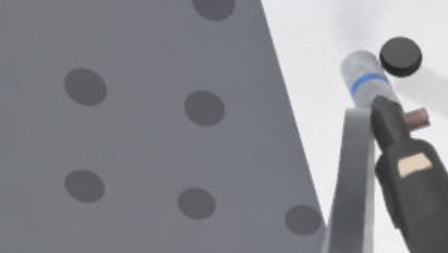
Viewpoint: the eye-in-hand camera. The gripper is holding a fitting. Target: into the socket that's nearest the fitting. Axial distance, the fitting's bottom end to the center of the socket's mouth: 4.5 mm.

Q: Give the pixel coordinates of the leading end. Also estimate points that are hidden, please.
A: [359, 66]
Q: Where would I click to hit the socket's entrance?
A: [400, 57]
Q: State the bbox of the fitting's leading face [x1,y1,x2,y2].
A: [339, 49, 378, 83]
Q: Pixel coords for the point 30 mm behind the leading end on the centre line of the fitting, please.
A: [429, 211]
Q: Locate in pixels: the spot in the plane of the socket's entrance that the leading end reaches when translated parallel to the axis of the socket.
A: [361, 55]
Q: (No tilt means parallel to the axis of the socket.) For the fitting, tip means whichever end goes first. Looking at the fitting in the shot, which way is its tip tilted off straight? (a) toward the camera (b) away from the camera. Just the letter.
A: a
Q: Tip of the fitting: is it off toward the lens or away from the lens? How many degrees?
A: Toward the lens, 11°
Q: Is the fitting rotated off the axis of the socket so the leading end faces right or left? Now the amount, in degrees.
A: Left, 19°
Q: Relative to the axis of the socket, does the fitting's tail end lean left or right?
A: Right
